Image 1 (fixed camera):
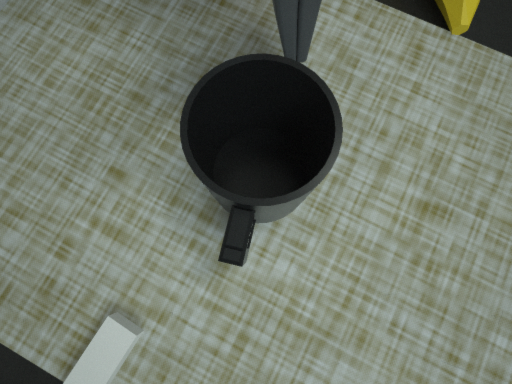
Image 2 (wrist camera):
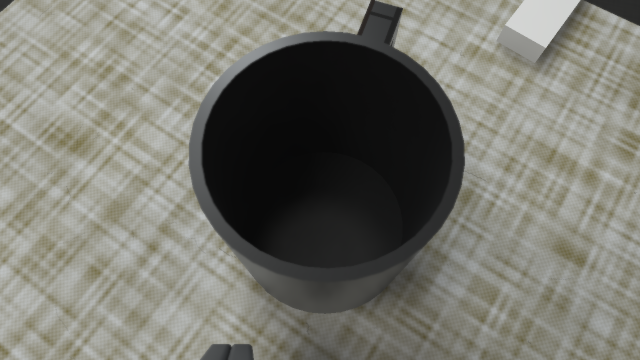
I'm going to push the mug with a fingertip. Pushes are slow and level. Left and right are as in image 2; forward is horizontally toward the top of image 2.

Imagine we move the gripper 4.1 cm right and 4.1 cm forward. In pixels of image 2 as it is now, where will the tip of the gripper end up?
[362, 219]

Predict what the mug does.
It slides, and turns counterclockwise by about 25° (seen from above).

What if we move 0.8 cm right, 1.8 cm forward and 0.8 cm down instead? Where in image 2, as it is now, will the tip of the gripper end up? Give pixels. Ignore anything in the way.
[265, 294]

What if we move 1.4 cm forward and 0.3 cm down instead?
[236, 305]

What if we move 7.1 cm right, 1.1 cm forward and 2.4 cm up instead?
[488, 303]
